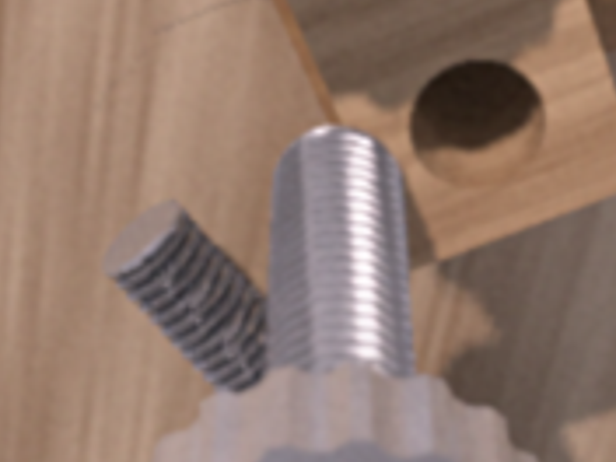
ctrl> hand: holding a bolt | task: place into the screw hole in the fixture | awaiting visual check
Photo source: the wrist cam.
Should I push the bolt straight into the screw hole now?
Not yet. Tilt the bolt's back end 3° nearer to the camera, pivoting on its leading end. Shift the bolt 17.2 mm to the right and 4.8 mm nearer to the camera. Then slide it straight in.
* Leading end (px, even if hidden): (337, 182)
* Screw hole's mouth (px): (477, 125)
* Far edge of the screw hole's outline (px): (480, 188)
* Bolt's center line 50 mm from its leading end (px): (340, 433)
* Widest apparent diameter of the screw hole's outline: 139 px
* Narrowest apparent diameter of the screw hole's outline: 127 px
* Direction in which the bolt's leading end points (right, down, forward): [0.00, -0.66, 0.76]
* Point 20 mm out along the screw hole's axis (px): (490, 202)
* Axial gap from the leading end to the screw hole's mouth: 1.5 mm
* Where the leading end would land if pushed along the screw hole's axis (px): (337, 177)
